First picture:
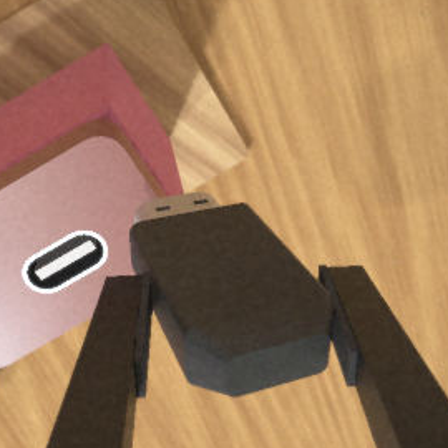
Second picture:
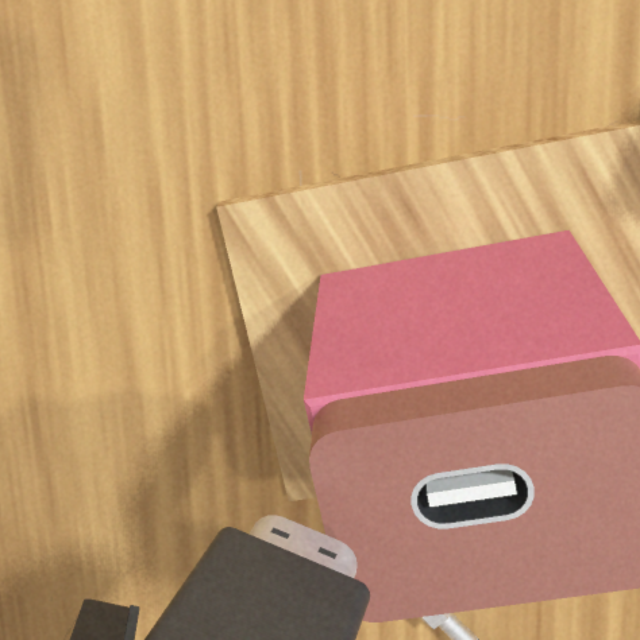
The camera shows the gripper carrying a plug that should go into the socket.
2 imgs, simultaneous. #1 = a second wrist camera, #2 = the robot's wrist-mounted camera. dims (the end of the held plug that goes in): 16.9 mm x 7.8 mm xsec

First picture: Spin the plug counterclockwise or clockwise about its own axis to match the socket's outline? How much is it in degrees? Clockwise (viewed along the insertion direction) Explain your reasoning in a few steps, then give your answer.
Across its tip, its midline runs from (134, 220) to (215, 205)
Matched to the socket, that would run from (140, 237) to (210, 188)
So it's rolled about 28° clockwise
=> counterclockwise, 28°

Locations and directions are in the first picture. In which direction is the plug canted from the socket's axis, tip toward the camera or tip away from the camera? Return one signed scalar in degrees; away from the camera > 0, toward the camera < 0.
-1

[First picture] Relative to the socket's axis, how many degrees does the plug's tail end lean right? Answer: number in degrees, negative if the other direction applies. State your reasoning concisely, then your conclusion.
Tip at (175, 212)
30 mm back along its center line: (232, 295)
If it were straight, that would be at (193, 297)
The difference has a component of 38.9 px right
At about 6.3 px/mm, that's 38.9 / 6.3 = 6.2 mm
Its tail end leans asin(6.2 / 30) = 12° that way, so its tip points left
=> +12

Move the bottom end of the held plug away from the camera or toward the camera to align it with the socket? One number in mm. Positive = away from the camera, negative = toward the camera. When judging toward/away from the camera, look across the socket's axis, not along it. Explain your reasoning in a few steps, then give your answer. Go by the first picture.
The first picture: tip at (175, 212), socket at (65, 262)
The second picture: tip at (304, 549), socket at (472, 496)
Let g be the gap along the axis, d the offset away from the first picture's camera, and s the offset to the right in the first picture
s ≈ 22.4 mm
In the first picture it looks -11.1 mm out along the axis: 0.5 g + 0.85 d - 0.13 s = -11.1
In the second picture it looks 4.4 mm out along the axis: 0.52 g - 0.74 d - 0.42 s = 4.4
Solving: g = 7.0 mm, d = -13.7 mm
=> +13.7
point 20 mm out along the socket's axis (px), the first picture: (59, 317)
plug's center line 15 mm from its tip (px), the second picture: (277, 602)
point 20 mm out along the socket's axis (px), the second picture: (486, 574)
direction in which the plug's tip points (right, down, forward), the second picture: [0.27, -0.20, 0.94]
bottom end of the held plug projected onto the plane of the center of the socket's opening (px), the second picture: (306, 523)
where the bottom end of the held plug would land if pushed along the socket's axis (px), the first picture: (172, 197)
